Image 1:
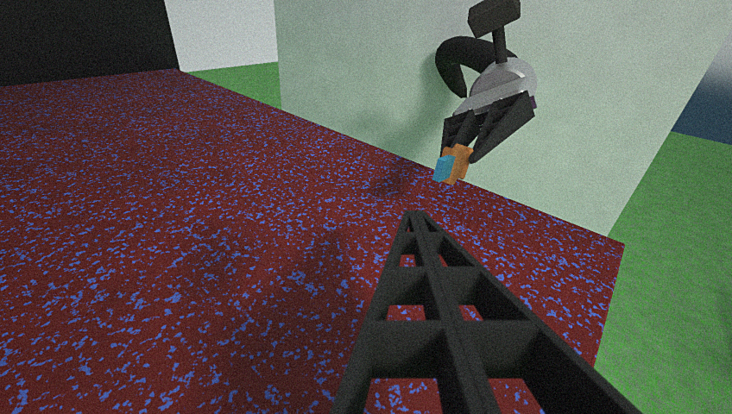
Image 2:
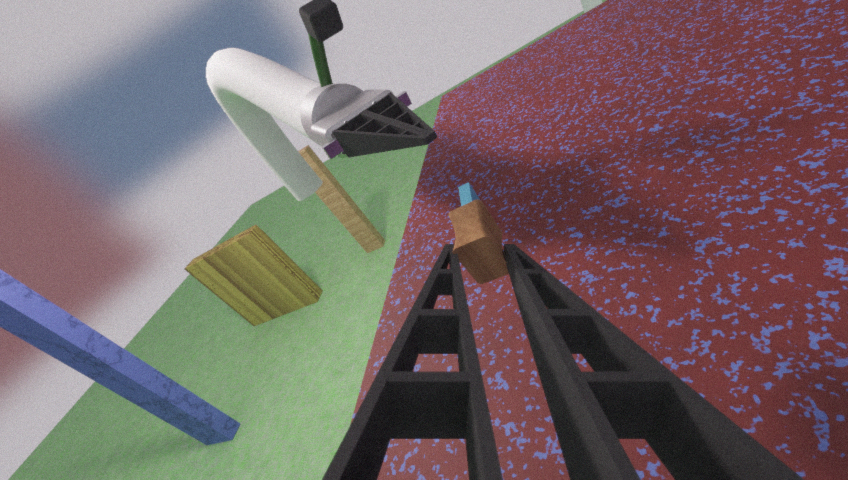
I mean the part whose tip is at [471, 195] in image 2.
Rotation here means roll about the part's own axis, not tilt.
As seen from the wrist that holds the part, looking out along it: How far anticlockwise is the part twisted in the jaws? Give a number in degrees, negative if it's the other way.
+32
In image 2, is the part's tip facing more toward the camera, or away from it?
away
